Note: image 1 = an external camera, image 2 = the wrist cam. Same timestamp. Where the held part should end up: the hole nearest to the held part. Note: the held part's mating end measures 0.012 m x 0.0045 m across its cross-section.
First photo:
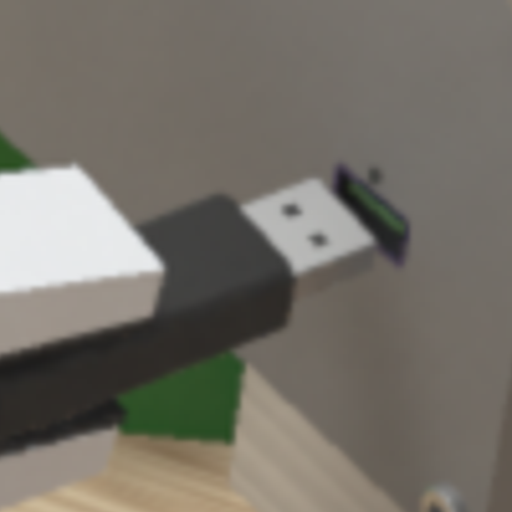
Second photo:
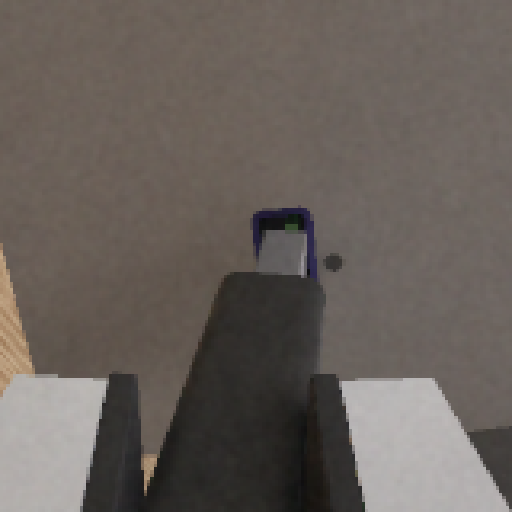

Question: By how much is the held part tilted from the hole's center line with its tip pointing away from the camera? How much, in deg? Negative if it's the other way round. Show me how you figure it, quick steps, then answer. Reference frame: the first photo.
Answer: If it were straight, the held part would be seen about 57° from end-on
It's seen about 62° from end-on
Its tail end leans 62 - 57 = 5° farther from the camera, so its tip points closer to the camera
Final answer: -5
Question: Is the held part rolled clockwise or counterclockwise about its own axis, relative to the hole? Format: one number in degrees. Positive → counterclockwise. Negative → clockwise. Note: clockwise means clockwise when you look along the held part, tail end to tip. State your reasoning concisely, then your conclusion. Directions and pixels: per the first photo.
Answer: Across its tip, its midline runs from (314, 190) to (376, 256)
Matched to the hole, that would run from (313, 195) to (376, 251)
So it's rolled about 7° clockwise
Final answer: -7
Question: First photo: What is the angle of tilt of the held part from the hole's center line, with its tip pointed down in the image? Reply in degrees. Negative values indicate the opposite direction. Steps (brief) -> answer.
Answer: Tip at (345, 222)
20 mm back along its center line: (195, 282)
If it were straight, that would be at (196, 266)
The difference has a component of 15.2 px down in the image
At about 9.11 px/mm, that's 15.2 / 9.11 = 1.7 mm
Its tail end leans asin(1.7 / 20) = 5° that way, so its tip points up in the image
Final answer: -5
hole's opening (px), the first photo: (369, 214)
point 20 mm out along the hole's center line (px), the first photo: (222, 258)
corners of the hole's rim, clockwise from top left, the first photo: (339, 167), (406, 225), (399, 263), (333, 204)
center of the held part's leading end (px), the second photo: (284, 279)
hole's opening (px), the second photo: (286, 266)
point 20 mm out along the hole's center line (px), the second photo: (287, 370)
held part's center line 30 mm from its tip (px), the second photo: (242, 466)
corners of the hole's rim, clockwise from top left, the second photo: (257, 217), (304, 213), (313, 311), (269, 315)
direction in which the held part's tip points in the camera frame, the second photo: [0.17, -0.30, 0.94]
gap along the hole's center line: 3.2 mm
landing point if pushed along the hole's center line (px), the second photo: (284, 265)
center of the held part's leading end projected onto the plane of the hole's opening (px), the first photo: (368, 215)
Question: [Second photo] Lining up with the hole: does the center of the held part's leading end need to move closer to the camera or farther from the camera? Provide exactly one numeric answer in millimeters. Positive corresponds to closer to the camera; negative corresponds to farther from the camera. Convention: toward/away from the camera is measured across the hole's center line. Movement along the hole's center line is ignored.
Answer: -0.1
